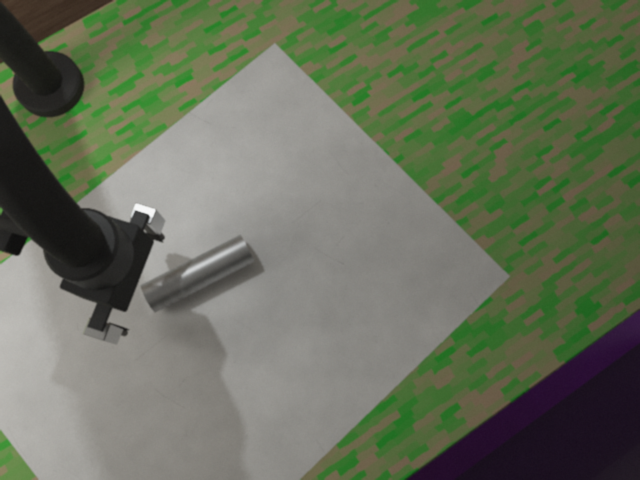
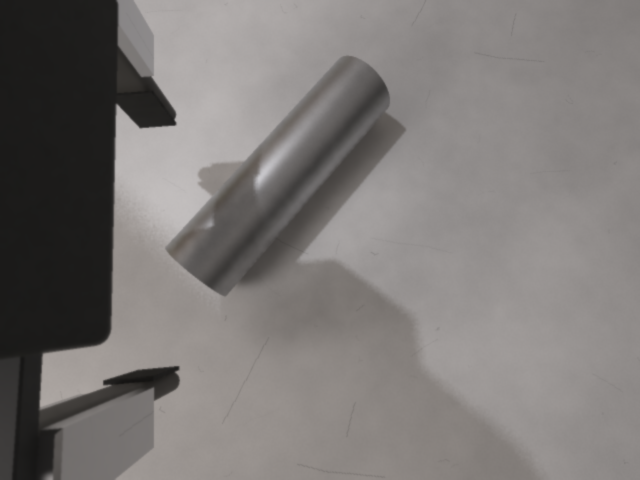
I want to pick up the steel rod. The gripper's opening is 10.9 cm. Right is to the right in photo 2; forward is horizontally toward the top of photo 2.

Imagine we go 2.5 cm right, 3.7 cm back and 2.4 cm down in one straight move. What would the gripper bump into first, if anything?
The steel rod
